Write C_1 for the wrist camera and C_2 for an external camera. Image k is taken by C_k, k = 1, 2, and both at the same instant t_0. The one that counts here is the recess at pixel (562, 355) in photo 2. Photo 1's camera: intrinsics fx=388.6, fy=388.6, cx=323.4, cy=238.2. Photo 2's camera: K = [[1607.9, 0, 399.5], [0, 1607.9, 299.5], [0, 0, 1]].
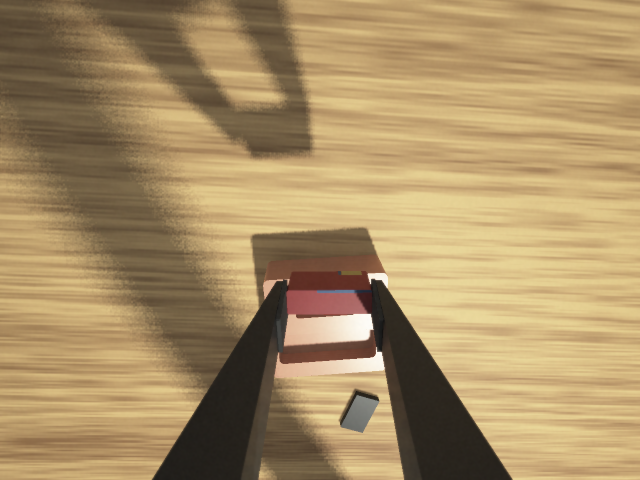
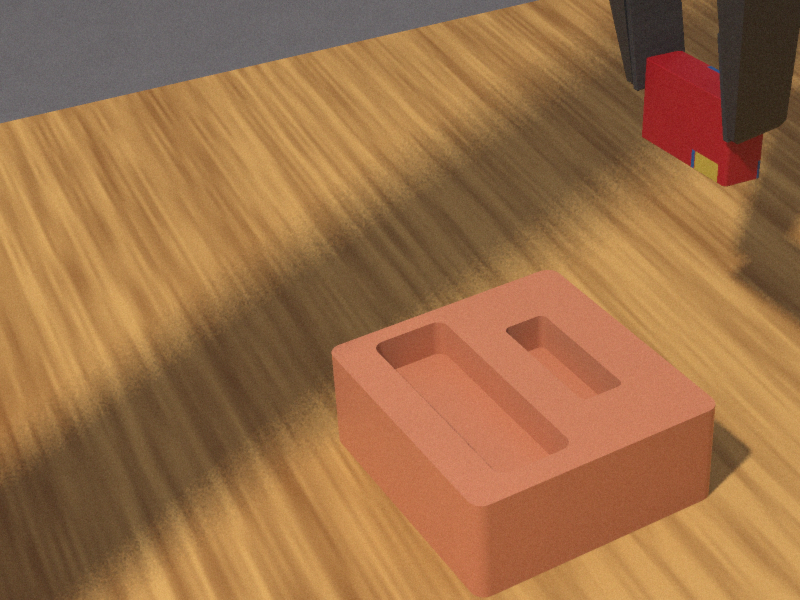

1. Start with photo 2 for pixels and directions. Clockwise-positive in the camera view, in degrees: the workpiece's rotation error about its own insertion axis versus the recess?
2°
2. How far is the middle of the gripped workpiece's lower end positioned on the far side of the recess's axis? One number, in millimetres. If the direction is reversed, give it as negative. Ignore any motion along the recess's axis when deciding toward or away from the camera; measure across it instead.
26.2
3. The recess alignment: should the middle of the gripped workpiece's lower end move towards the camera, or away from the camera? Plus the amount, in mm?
26.2 mm towards
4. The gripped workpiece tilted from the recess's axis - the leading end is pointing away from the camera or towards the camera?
towards
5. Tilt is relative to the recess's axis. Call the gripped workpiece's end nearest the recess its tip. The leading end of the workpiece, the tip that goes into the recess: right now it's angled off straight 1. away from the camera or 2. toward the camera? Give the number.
2
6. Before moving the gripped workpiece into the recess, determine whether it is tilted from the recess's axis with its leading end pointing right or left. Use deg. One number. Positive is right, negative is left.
-1
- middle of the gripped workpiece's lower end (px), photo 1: (329, 282)
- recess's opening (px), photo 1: (325, 307)
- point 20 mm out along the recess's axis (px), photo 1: (327, 323)
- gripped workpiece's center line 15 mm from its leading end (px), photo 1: (329, 294)
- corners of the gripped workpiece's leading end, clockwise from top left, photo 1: (290, 271), (367, 270), (366, 293), (291, 293)
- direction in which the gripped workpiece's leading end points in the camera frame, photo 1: [0.01, -0.28, 0.96]
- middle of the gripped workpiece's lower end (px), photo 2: (698, 156)
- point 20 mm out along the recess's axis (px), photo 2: (562, 298)
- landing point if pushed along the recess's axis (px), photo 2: (689, 308)
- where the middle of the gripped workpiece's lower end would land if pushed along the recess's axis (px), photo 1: (323, 246)
